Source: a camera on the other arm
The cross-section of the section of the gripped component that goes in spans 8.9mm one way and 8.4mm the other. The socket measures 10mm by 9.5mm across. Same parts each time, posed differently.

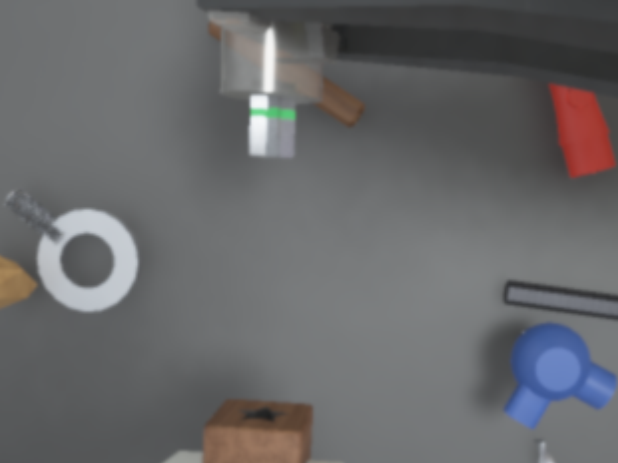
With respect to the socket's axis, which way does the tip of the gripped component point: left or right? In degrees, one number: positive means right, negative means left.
0.6
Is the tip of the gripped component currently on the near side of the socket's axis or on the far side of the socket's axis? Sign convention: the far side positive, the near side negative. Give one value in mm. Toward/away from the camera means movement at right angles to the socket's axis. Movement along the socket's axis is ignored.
-2.9
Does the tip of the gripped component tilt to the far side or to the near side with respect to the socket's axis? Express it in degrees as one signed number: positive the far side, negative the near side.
2.0
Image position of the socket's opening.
[261, 414]
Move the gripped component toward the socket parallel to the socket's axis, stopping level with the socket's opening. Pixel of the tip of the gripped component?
[258, 418]

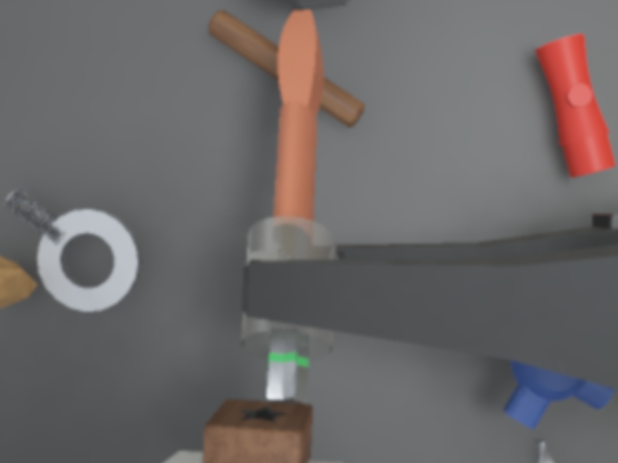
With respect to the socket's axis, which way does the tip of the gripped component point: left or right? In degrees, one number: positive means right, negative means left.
-0.7
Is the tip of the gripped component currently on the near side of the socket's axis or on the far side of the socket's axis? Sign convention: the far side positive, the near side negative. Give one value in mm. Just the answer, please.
-1.1
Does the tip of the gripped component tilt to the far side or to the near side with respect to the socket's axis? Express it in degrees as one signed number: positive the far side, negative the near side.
-28.2
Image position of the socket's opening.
[261, 414]
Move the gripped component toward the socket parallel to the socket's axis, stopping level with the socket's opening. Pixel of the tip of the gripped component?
[283, 416]

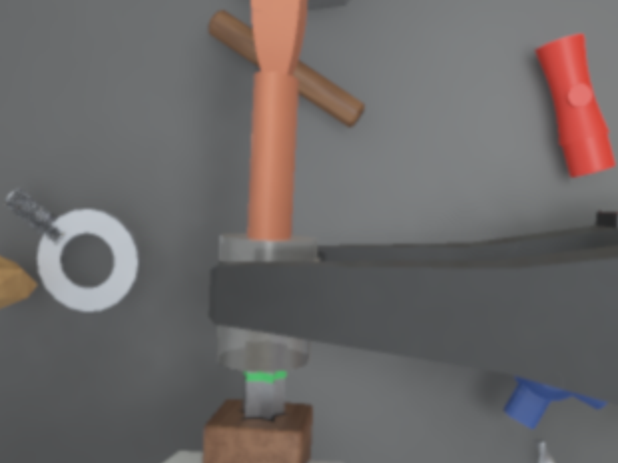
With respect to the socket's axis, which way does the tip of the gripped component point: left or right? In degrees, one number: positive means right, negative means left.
0.0
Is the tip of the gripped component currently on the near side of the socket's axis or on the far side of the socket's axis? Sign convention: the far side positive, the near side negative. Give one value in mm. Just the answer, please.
0.0
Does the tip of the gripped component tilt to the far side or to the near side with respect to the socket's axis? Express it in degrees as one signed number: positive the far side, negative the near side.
0.0
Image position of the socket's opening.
[261, 414]
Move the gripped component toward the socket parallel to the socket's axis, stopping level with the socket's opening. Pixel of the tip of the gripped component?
[261, 414]

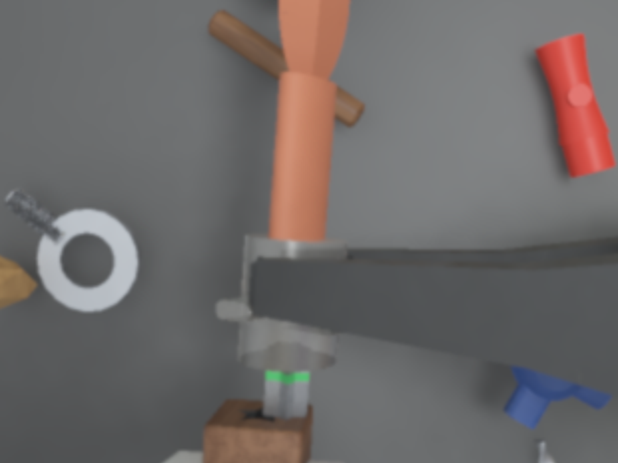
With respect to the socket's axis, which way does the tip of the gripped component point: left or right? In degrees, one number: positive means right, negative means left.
-1.5
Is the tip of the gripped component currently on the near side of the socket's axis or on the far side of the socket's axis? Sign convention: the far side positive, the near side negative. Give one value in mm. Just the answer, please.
-0.7
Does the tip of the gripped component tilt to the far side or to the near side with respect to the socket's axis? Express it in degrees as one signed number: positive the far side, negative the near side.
-0.3
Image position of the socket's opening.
[261, 414]
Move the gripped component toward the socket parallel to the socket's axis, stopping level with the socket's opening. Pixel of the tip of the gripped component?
[284, 415]

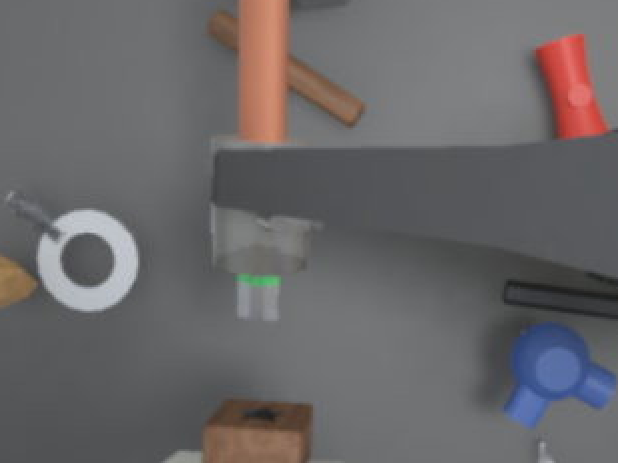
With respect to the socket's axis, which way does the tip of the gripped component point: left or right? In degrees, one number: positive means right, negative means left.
1.8
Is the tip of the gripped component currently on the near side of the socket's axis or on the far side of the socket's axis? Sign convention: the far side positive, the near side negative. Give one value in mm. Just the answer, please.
1.5
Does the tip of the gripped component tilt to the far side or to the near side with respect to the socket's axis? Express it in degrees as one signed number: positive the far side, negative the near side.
7.7
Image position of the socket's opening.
[261, 414]
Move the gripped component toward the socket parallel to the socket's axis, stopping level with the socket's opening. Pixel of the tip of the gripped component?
[256, 411]

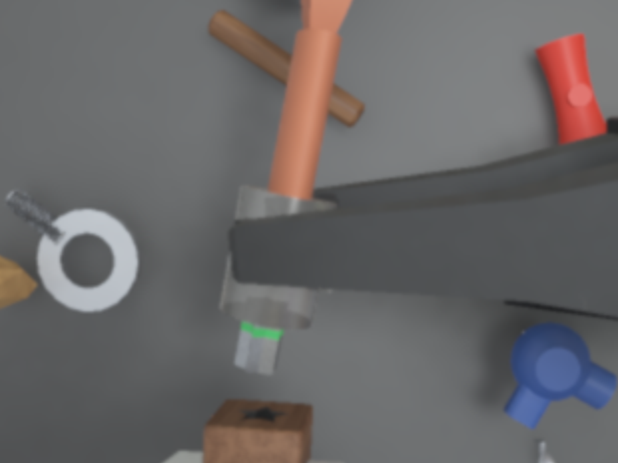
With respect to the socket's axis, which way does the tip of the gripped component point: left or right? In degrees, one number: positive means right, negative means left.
-7.9
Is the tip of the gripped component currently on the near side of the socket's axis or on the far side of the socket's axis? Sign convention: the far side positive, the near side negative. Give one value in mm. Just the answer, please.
0.4
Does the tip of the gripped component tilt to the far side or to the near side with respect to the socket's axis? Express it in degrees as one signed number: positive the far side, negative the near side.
1.7
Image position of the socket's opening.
[261, 414]
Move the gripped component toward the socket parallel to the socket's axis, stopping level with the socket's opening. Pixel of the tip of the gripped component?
[254, 413]

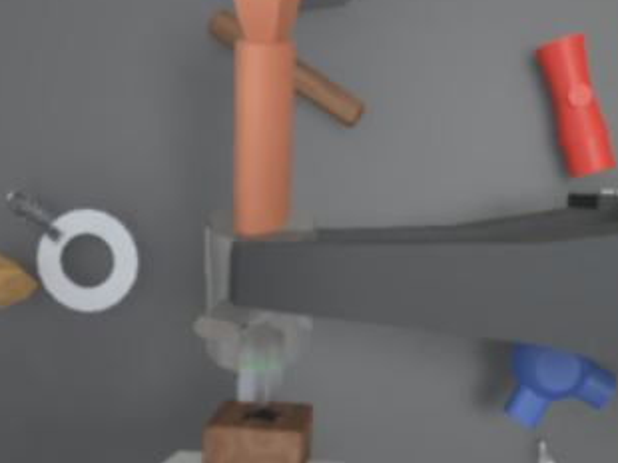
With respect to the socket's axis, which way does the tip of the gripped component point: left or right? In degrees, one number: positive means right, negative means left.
1.1
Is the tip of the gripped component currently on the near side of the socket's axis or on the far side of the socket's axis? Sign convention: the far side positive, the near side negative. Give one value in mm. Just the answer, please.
-4.8
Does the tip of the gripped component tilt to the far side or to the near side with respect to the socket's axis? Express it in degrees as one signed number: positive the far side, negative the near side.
15.0
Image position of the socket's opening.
[261, 414]
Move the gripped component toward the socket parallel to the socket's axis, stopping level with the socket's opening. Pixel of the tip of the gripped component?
[257, 421]
